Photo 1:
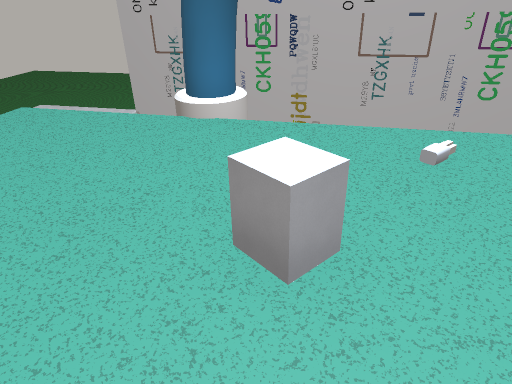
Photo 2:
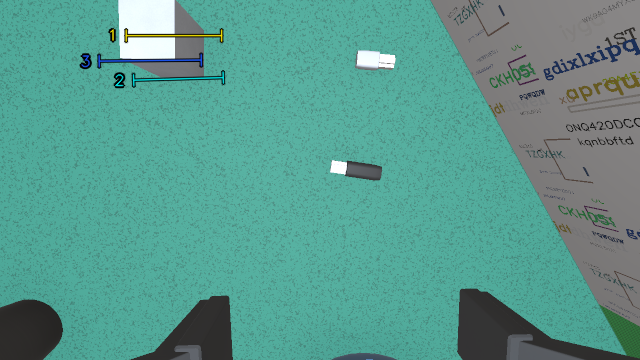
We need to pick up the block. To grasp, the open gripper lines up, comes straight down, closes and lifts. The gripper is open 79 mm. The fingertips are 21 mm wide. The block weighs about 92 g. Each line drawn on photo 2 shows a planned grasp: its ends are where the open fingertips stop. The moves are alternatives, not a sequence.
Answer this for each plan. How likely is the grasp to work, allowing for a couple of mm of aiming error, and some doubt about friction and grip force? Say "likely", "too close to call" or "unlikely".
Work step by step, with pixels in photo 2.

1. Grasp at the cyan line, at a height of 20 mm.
Open fingertips: [133, 80] and [223, 77]
Way in: clear.
The fingers overlap it by 35 mm from their tips.
Width at the pads: 41 mm
Once gripped, the pads press on it head-on.
Weight: about 92 g
Center of mass: [166, 42], 22 mm horizontally from the middle of where it's gripped
The pads can hold that.
Answer: likely

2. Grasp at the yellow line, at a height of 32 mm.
Open fingertips: [126, 35] and [221, 35]
Way in: clear.
The fingers overlap it by 24 mm from their tips.
Width at the pads: 41 mm
Once gripped, the pads press on it head-on.
Weight: about 92 g
Center of mass: [166, 42], 4 mm horizontally from the middle of where it's gripped
The pads can hold that.
Answer: likely
